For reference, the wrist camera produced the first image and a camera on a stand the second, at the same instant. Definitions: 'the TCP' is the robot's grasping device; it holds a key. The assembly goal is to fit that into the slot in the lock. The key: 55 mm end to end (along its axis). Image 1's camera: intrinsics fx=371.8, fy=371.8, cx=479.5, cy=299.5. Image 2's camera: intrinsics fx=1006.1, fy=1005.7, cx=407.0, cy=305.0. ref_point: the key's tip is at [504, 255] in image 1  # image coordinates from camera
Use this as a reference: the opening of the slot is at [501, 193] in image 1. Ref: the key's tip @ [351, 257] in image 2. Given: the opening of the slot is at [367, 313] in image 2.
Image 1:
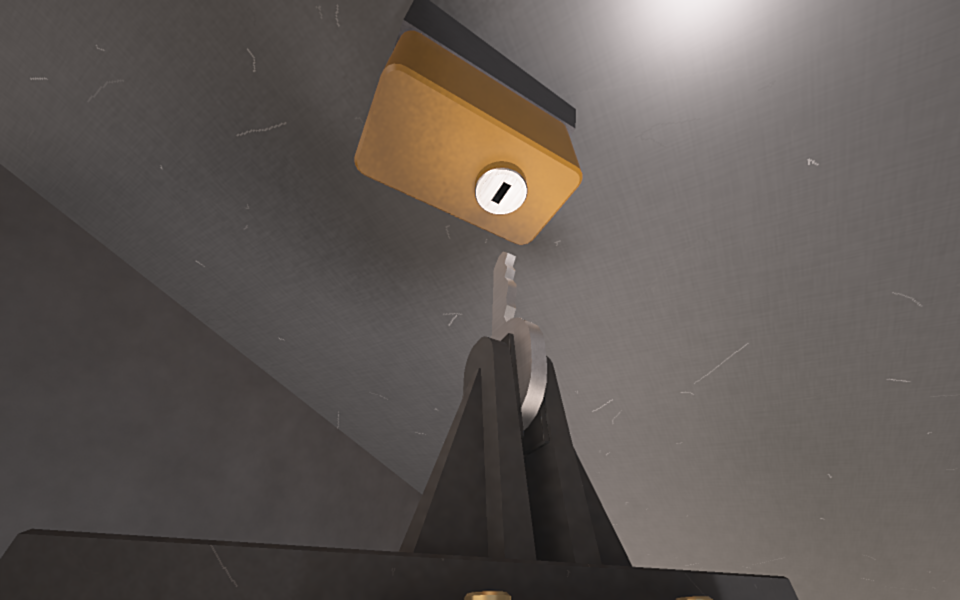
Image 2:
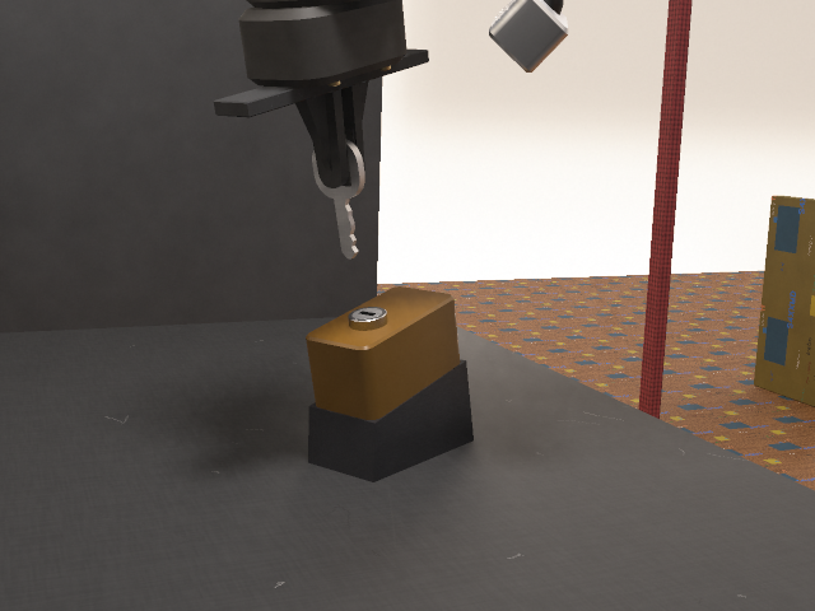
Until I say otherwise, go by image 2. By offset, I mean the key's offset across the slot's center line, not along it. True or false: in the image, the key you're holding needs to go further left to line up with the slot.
False
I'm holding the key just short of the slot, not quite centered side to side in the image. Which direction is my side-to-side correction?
Rightward.
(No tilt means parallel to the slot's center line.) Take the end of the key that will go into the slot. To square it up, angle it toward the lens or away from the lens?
Away from the lens
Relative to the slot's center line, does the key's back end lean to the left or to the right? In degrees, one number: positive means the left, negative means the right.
1
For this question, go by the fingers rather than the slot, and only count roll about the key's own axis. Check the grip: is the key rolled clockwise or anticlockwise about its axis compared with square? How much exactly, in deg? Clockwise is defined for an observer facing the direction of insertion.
0 degrees
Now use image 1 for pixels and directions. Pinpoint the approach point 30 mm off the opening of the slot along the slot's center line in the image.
[504, 250]
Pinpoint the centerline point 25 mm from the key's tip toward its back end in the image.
[504, 322]
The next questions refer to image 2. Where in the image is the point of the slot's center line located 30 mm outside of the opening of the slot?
[359, 252]
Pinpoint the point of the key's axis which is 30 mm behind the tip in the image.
[341, 193]
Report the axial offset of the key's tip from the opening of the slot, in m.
0.0277 m
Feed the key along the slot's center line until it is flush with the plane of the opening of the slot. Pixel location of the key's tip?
[358, 314]
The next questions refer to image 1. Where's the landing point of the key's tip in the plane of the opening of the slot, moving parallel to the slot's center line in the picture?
[501, 203]
